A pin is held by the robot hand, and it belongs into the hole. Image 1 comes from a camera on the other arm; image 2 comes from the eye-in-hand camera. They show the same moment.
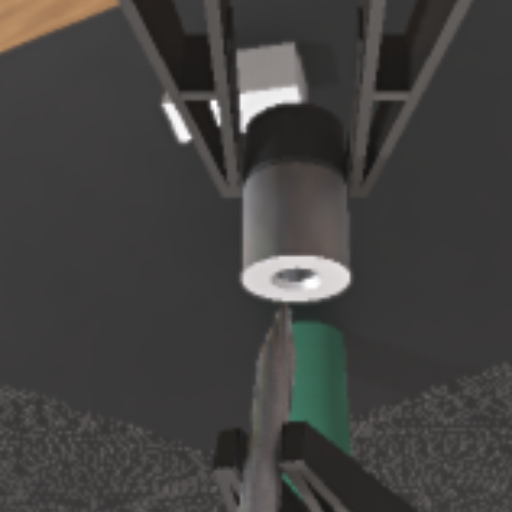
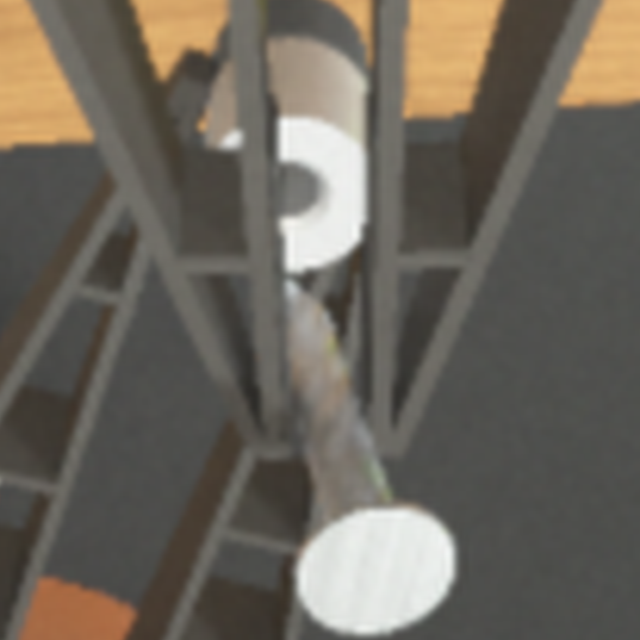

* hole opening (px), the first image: [296, 279]
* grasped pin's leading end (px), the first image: [285, 302]
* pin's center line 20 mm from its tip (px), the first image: [268, 433]
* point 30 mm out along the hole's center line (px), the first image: [298, 465]
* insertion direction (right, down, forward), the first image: [-0.01, -0.89, 0.46]
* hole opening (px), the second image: [289, 195]
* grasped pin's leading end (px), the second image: [287, 282]
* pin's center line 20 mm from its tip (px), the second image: [321, 392]
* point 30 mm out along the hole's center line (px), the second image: [287, 375]
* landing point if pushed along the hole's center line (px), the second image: [287, 247]
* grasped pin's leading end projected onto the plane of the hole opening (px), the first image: [284, 264]
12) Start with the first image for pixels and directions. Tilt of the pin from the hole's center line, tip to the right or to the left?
right
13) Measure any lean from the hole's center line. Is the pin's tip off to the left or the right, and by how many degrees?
The right, 7°
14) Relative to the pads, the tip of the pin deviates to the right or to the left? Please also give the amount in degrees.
9 degrees right
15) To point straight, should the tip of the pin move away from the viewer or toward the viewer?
away
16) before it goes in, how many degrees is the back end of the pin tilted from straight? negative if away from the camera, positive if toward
-7°
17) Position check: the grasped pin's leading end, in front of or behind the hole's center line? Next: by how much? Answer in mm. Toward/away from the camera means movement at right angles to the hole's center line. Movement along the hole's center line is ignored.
5.7 mm in front
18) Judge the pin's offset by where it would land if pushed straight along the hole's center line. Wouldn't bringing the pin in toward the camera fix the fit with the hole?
No
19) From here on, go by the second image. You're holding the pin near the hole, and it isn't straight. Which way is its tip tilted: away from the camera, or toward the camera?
away
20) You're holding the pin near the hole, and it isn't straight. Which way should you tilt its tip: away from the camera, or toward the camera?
toward
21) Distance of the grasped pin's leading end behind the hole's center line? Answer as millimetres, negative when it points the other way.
+6.0
